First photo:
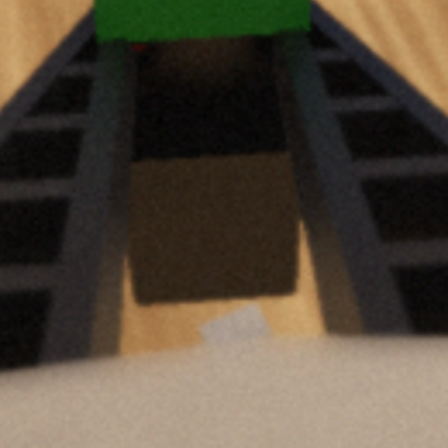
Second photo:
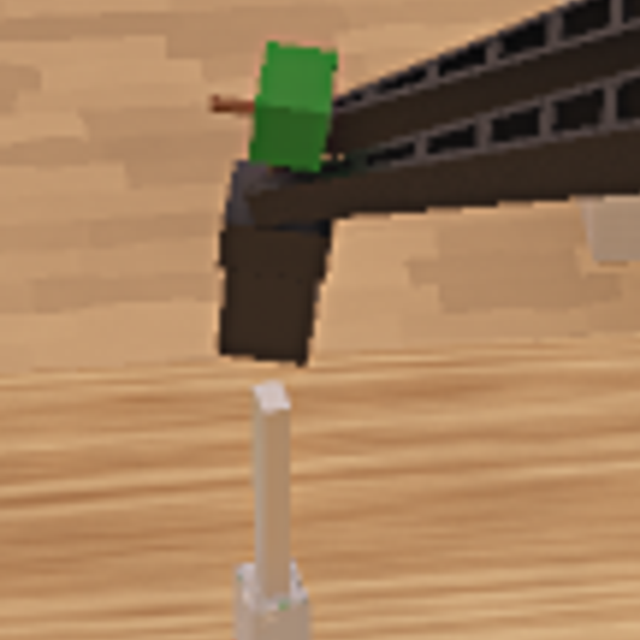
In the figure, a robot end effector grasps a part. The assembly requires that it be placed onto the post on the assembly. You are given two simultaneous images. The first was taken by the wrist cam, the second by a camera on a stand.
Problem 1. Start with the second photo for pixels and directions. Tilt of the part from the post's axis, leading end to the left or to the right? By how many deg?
5 degrees left
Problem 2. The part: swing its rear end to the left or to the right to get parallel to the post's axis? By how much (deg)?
5 degrees left
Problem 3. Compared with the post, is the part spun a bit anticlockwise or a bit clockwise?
clockwise
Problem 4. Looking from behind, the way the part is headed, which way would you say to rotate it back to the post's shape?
Counterclockwise.
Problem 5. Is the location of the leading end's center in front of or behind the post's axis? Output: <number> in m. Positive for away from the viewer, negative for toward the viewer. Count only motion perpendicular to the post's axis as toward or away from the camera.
-0.0022
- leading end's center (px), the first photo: (212, 241)
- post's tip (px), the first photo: (235, 329)
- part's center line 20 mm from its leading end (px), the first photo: (208, 140)
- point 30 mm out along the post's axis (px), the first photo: (228, 176)
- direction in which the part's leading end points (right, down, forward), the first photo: [0.01, 0.73, 0.69]
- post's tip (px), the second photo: (272, 396)
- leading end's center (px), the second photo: (267, 329)
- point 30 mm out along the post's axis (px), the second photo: (271, 267)
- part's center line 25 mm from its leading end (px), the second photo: (280, 219)
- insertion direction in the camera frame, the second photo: [-0.10, 0.81, 0.58]
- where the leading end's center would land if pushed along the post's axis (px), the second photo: (267, 404)
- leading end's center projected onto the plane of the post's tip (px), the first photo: (218, 327)
